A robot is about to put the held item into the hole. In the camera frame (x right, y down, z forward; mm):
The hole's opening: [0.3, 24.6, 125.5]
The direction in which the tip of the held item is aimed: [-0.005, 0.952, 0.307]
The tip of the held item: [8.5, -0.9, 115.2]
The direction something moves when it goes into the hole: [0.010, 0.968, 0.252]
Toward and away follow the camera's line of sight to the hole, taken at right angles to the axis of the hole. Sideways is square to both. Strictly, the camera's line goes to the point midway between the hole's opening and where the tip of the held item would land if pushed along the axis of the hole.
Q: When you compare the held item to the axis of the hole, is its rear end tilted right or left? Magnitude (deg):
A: Right, 1°

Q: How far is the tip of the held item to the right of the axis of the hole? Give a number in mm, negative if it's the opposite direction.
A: +8.7

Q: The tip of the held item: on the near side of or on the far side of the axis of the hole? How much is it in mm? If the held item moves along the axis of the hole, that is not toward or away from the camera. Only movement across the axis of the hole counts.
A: Near side, 3.3 mm

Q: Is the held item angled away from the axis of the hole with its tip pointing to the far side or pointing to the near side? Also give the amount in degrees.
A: Far side, 3°
